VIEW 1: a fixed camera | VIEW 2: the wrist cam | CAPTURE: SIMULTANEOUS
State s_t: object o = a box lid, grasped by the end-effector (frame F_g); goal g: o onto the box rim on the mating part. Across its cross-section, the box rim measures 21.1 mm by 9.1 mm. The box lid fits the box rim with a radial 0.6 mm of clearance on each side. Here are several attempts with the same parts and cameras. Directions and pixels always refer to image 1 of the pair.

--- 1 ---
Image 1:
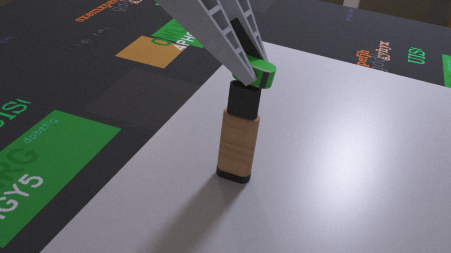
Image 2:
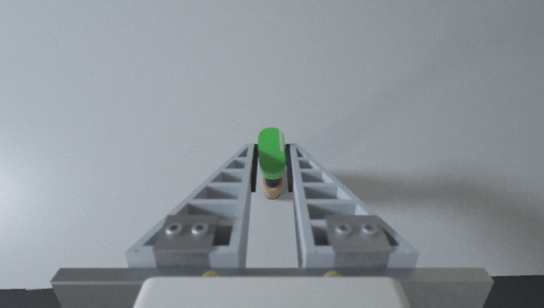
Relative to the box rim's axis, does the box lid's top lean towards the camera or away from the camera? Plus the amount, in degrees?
Towards, 1°

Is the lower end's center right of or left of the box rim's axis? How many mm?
Right, 3 mm

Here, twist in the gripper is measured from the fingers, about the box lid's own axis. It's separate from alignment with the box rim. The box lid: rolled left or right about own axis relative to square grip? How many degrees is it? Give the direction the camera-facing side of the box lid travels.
Right, 4°
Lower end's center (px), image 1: (251,80)
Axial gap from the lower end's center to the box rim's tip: 5 mm

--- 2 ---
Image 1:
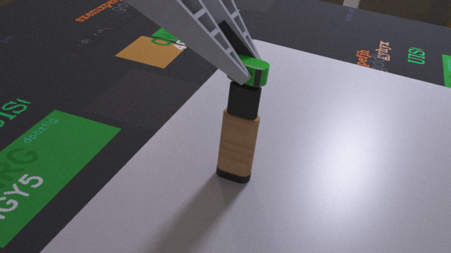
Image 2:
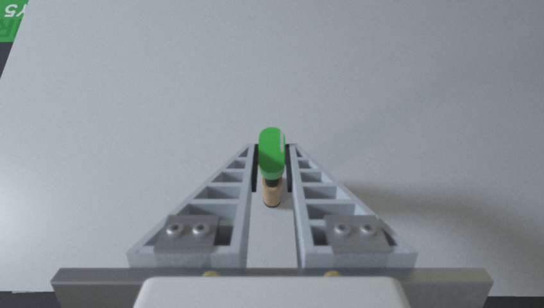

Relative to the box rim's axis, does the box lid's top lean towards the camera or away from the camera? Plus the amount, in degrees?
0°

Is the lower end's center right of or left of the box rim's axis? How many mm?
0 mm

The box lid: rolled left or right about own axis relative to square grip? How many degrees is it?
0°
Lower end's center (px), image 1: (246,79)
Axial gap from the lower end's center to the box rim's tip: 5 mm

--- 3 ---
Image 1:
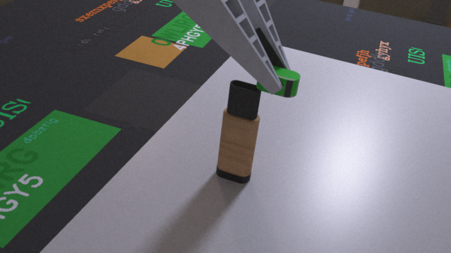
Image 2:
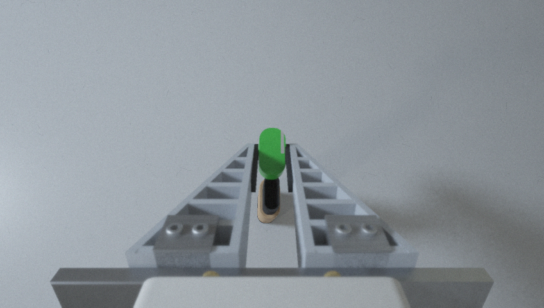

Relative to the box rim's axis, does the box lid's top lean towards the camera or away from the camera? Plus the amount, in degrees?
0°

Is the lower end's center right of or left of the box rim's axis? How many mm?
Right, 20 mm

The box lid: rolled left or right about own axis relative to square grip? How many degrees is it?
0°
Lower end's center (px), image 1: (276,89)
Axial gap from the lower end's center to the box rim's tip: 3 mm

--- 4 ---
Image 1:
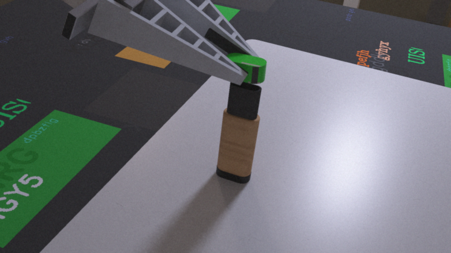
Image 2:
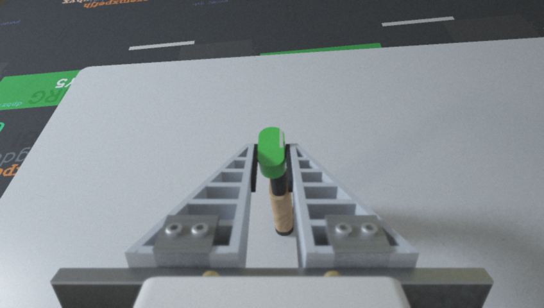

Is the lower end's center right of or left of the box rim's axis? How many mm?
Left, 2 mm

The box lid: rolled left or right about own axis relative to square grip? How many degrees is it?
Left, 1°
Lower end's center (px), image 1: (244,76)
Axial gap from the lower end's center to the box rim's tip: 5 mm
